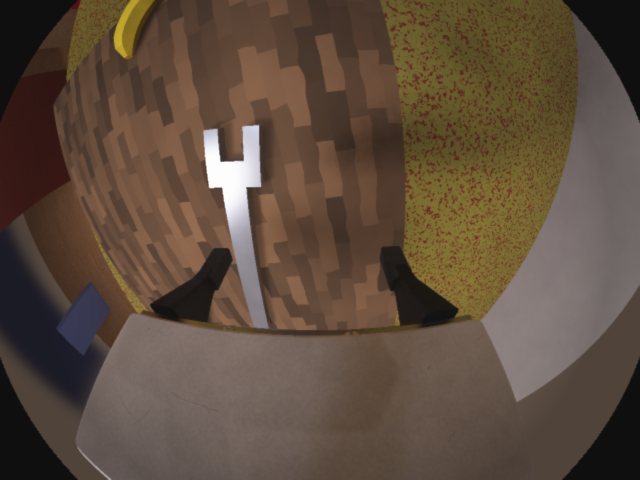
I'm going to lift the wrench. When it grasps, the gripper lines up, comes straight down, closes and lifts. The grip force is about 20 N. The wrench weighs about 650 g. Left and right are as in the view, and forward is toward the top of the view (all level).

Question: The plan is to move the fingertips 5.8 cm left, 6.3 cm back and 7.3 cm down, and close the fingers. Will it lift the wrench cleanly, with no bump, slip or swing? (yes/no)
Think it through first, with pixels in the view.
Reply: Open fingertips: (219, 258) and (291, 259)
Their height above the table: 1.9 cm
Way in: clear.
Between the pads: nothing. They close 0.6 cm short of it.
Answer: no
